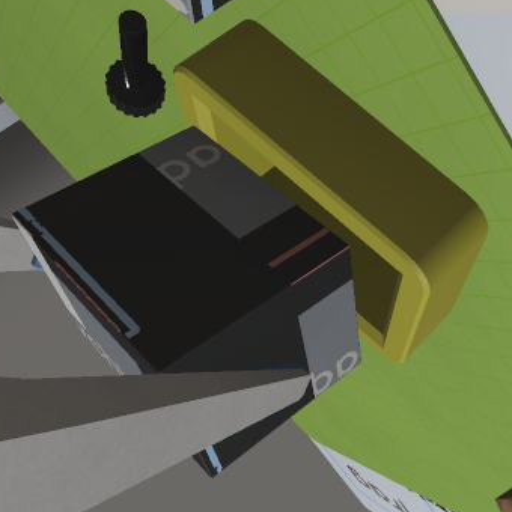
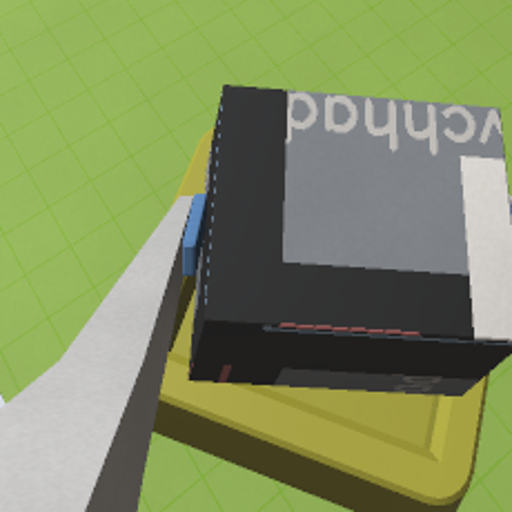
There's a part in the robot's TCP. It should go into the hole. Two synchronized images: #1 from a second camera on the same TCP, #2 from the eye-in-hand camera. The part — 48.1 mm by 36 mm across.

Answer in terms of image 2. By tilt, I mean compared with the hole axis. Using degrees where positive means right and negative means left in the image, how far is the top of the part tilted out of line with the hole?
6°
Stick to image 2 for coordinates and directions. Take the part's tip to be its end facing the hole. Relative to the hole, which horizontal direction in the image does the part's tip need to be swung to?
Right
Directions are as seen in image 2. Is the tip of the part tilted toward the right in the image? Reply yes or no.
no
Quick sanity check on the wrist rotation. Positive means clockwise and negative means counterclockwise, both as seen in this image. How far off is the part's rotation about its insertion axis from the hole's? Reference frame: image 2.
-17°
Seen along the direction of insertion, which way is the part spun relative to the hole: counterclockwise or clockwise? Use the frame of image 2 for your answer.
It's spun counterclockwise.
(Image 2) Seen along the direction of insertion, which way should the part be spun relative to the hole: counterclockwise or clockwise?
It should be spun clockwise.
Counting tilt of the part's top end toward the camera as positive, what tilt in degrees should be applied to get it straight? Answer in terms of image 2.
-7°
